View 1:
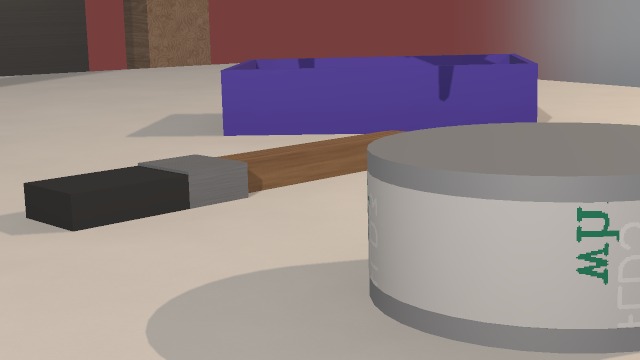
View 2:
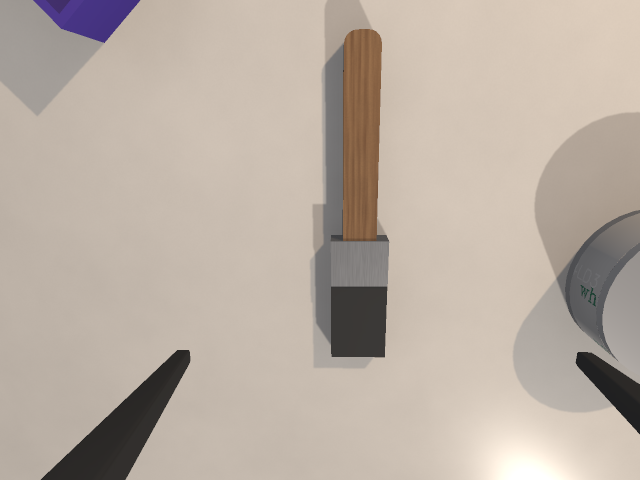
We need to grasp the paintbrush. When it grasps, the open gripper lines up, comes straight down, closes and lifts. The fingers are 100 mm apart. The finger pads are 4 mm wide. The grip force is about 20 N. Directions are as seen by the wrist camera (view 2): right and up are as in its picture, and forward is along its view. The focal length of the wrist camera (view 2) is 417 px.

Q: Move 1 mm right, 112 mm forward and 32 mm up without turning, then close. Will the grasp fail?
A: Yes

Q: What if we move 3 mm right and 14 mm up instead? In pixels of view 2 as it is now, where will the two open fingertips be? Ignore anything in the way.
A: (199, 303) and (586, 304)

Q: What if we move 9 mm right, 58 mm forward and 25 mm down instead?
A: (255, 378) and (508, 380)

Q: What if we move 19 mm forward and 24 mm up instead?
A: (208, 261) and (538, 261)

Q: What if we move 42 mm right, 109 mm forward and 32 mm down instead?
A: (334, 359) and (527, 360)
